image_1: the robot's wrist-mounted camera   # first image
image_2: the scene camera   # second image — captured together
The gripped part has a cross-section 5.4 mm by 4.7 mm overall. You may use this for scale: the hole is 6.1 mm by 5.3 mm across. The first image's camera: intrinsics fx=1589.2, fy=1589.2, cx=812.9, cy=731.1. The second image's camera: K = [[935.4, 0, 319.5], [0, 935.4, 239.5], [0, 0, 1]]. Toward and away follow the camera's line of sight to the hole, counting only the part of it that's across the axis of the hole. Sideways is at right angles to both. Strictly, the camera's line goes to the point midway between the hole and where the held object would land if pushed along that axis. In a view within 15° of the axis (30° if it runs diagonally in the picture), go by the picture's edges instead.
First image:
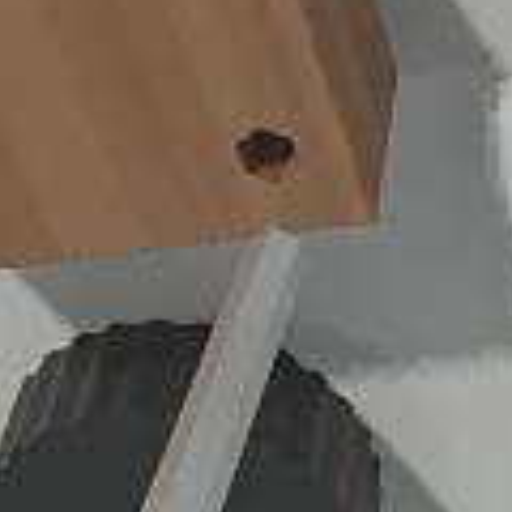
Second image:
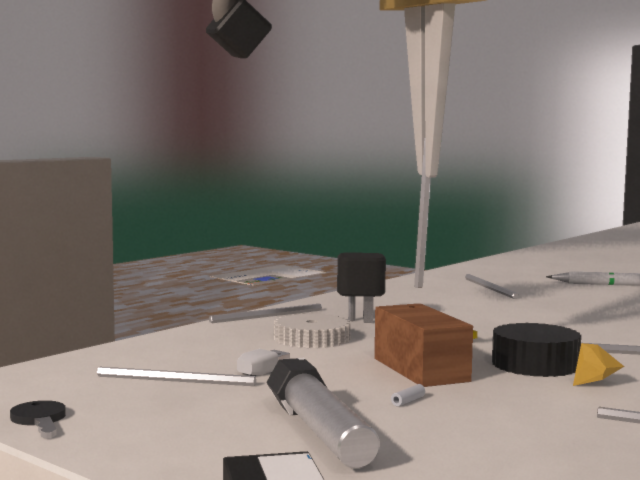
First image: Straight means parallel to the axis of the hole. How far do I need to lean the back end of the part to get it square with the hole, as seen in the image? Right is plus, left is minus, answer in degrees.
5°
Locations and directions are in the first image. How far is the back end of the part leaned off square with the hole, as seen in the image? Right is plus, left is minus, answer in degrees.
-5°
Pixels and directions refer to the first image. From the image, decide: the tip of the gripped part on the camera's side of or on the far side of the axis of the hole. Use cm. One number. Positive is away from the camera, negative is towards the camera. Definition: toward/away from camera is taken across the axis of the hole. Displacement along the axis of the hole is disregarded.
0.2
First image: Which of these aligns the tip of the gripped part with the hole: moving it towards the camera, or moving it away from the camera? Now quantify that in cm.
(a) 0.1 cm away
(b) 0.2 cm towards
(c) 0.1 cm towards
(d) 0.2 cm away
b
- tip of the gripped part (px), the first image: [279, 250]
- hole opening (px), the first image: [269, 158]
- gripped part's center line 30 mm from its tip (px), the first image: [199, 463]
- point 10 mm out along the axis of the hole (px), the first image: [256, 215]
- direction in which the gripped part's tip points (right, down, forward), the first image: [0.00, -0.77, 0.64]
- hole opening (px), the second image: [414, 306]
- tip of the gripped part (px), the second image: [418, 286]
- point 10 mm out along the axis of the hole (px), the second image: [414, 289]
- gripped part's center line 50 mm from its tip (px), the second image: [424, 200]
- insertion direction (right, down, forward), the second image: [-0.01, 0.99, 0.14]
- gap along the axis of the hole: 1.1 cm
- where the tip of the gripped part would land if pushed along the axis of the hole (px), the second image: [418, 305]
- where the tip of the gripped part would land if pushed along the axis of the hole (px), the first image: [292, 186]
